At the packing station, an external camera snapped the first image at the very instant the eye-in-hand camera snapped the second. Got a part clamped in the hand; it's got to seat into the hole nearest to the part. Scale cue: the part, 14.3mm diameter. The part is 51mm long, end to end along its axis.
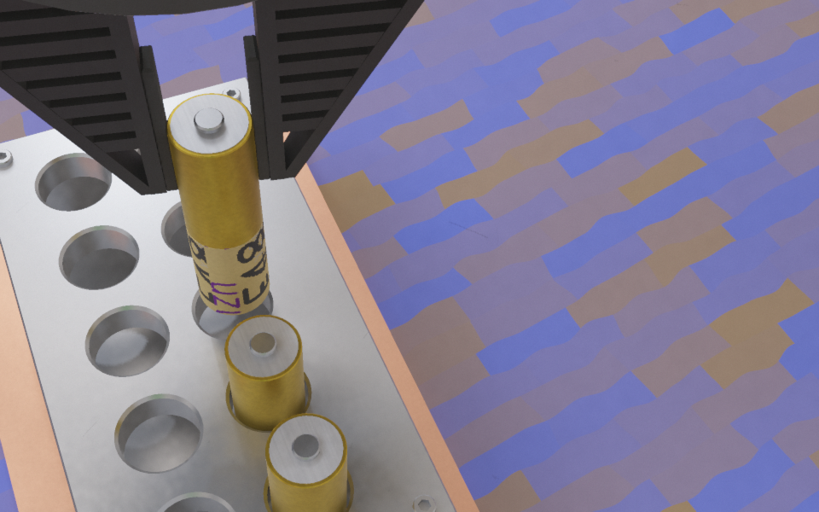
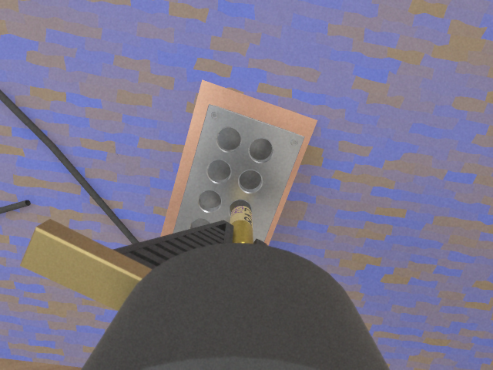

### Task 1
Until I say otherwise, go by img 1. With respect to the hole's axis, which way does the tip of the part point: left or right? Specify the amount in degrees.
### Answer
0 degrees
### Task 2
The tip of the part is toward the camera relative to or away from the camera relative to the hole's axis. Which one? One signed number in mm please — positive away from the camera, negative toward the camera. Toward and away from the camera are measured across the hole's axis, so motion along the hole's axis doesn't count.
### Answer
0.0
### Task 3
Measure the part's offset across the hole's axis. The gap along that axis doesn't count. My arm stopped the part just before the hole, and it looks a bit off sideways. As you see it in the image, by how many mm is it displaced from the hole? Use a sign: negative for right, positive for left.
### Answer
-1.0 mm
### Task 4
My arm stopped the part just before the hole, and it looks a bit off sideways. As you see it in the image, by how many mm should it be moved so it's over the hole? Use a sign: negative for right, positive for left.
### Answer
+1.0 mm
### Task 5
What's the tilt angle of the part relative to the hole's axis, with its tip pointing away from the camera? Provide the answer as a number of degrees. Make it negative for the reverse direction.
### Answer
1
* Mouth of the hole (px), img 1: (232, 305)
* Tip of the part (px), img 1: (234, 286)
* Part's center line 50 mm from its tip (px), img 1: (209, 123)
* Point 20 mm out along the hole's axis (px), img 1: (224, 250)
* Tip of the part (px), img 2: (241, 215)
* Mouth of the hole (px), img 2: (240, 210)
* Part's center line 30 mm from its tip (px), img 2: (240, 236)
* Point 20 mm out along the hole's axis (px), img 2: (240, 222)
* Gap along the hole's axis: 7.1 mm
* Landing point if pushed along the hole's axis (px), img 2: (241, 211)
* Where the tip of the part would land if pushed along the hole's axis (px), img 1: (237, 304)
